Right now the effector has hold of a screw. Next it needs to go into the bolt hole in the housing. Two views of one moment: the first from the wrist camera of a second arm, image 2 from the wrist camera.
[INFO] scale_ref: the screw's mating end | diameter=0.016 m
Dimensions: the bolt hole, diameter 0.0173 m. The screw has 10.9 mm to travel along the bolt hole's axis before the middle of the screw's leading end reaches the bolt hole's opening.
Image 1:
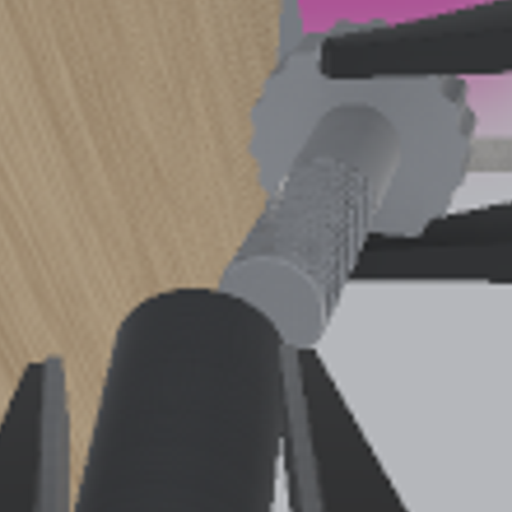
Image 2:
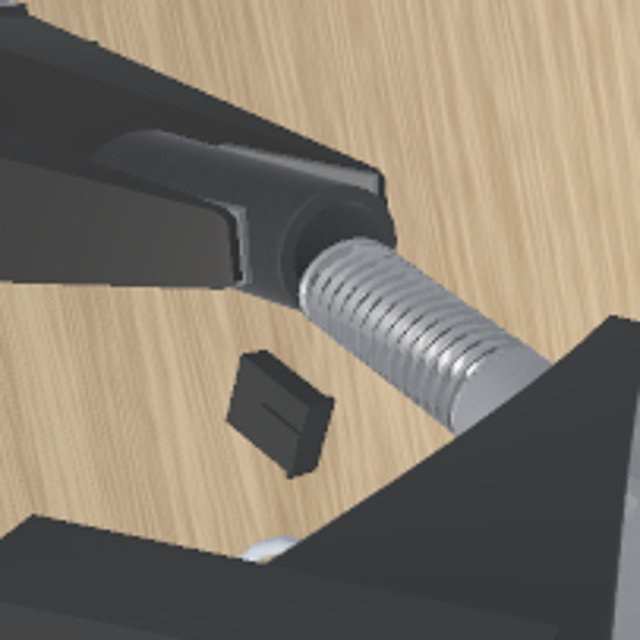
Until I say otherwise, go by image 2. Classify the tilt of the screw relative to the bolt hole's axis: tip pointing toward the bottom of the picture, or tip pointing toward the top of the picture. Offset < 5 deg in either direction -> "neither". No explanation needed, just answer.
up
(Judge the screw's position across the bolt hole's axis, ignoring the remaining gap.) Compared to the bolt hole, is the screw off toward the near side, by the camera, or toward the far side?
Toward the near side, 7.1 mm.
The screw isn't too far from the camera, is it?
No, it isn't.
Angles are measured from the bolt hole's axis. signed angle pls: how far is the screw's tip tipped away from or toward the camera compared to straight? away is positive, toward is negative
+4°
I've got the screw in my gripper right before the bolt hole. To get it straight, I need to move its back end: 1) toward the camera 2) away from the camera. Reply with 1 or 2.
2
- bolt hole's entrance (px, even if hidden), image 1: (200, 356)
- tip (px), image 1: (269, 309)
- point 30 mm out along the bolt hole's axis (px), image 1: (221, 226)
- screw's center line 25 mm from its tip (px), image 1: (309, 235)
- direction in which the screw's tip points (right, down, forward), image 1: [-0.33, 0.45, -0.83]
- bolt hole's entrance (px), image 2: (342, 252)
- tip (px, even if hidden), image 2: (347, 282)
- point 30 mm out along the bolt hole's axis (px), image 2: (484, 296)
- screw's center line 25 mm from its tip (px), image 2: (447, 356)
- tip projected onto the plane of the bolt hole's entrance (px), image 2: (296, 265)
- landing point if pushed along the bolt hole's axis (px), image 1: (263, 360)
